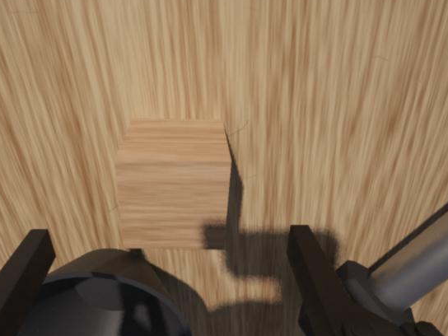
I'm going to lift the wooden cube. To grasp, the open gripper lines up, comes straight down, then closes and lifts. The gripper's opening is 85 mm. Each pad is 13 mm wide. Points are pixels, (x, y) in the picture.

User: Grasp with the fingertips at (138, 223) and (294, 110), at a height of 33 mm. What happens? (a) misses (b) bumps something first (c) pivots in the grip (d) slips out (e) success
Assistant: b
